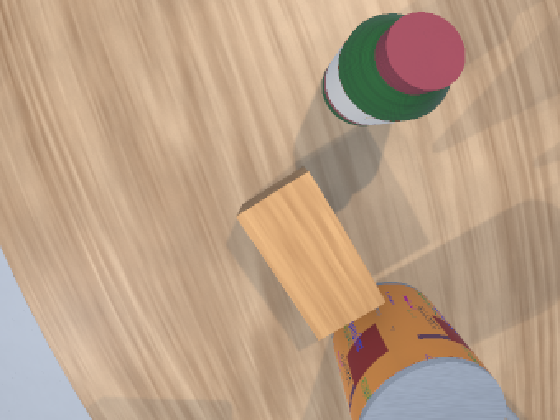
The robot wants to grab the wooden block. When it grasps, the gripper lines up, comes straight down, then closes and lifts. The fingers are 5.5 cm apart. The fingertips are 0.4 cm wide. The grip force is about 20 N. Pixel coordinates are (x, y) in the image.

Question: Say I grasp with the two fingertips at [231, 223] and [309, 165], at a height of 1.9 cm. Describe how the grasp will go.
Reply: It's held firmly, and lifts cleanly.
